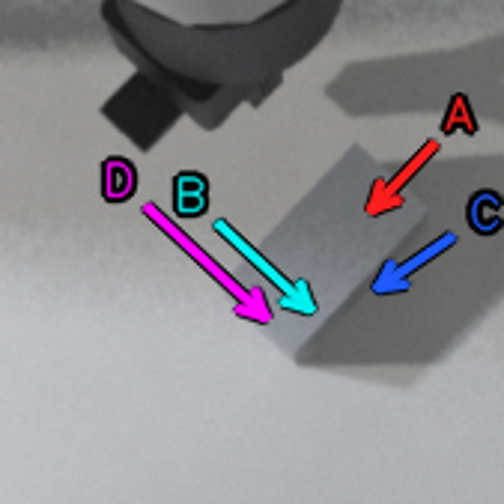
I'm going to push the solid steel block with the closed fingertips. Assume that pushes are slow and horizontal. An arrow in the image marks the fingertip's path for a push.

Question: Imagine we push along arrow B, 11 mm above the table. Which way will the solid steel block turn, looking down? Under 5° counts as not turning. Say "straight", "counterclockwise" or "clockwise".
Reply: counterclockwise
